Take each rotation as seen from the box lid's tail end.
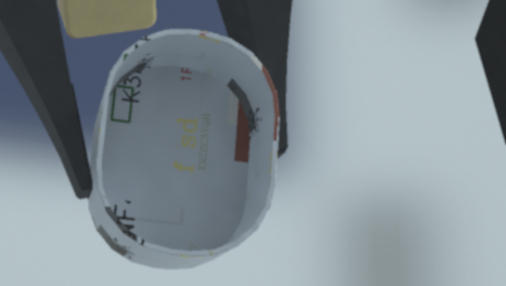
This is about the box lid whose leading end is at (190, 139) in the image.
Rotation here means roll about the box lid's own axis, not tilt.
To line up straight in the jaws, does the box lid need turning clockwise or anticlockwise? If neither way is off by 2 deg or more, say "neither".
Clockwise
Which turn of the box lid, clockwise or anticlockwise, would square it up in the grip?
Clockwise
